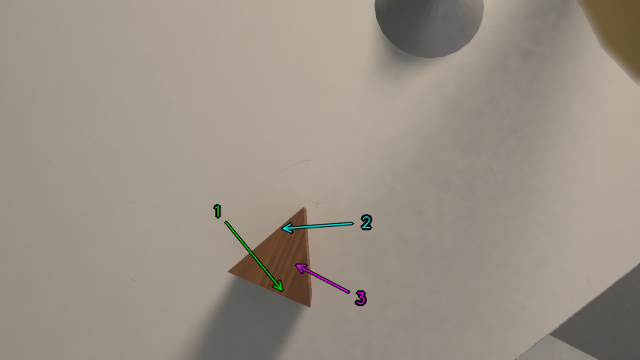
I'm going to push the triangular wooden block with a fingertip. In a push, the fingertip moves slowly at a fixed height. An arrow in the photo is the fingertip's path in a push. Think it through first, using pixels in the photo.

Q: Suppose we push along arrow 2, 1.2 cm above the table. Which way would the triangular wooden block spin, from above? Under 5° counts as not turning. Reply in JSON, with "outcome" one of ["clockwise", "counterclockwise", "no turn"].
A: Center of mass: [283, 258]
Path: [352, 223] to [283, 228]
Looking along the push, its line passes 1.9 cm right of the center of mass.
Pushing on the right turns it counterclockwise.
Answer: {"outcome": "counterclockwise"}
